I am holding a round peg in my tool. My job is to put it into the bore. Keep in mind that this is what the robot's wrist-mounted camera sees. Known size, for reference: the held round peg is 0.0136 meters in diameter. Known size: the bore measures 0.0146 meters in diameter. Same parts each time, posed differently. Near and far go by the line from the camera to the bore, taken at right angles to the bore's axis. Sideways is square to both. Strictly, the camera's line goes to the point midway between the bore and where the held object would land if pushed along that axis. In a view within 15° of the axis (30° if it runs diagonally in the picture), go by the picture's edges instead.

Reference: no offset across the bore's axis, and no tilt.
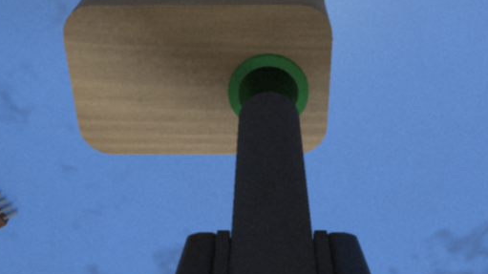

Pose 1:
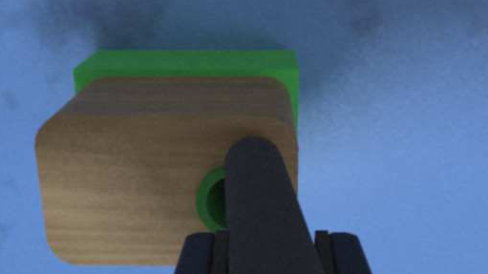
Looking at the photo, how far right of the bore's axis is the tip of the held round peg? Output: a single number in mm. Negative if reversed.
3.3

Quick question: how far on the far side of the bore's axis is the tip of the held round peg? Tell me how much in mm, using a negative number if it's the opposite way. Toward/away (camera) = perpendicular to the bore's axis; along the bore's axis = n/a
-11.3

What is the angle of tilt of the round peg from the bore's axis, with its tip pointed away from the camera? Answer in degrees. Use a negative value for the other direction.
4
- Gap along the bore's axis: 1.8 mm

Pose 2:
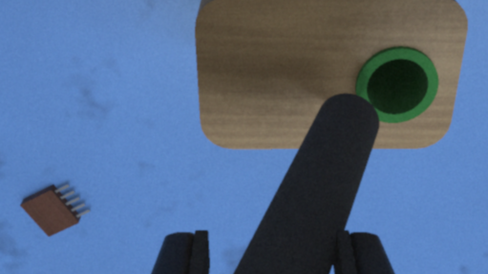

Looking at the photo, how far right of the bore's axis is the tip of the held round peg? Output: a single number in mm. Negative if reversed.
-12.5
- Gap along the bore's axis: 13.3 mm

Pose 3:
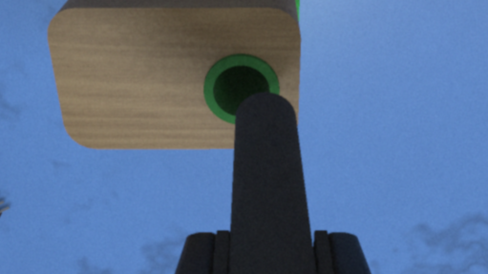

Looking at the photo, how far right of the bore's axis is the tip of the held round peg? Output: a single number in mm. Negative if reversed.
5.9

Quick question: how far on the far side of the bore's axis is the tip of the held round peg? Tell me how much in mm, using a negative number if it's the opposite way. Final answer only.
-3.7

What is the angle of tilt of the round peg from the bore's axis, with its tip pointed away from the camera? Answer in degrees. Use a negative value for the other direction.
0
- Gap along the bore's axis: 20.4 mm

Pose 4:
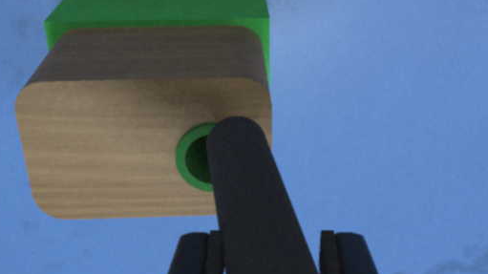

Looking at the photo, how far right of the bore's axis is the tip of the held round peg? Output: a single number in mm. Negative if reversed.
5.3

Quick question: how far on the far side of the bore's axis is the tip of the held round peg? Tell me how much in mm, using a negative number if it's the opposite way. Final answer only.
-11.2

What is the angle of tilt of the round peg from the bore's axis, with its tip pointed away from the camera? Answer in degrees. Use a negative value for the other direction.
5
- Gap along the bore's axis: 12.0 mm
